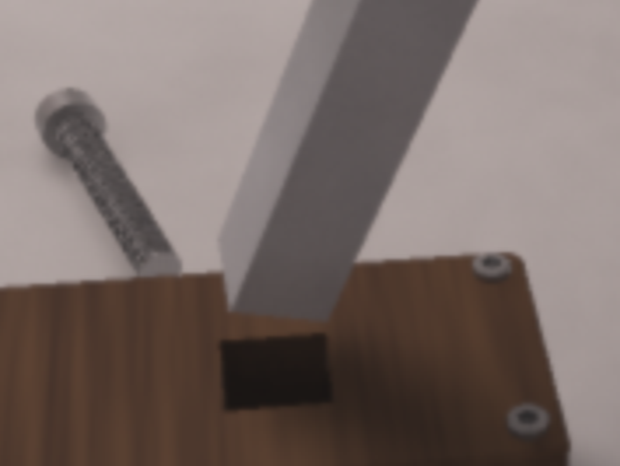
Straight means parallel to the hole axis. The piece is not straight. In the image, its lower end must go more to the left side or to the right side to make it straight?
right
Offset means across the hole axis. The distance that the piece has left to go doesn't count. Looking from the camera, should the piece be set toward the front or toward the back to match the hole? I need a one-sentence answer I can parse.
It should be set toward the front.
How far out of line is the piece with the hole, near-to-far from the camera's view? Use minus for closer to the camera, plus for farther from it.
+4 mm
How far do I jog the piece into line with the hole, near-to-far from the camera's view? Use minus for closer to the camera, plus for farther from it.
-4 mm
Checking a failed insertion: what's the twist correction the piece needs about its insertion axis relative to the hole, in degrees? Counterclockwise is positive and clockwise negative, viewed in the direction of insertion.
-6°
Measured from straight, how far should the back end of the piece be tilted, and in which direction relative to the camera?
7°, away from the camera
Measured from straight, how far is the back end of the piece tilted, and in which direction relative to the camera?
7°, toward the camera
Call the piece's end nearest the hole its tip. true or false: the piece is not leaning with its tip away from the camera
false
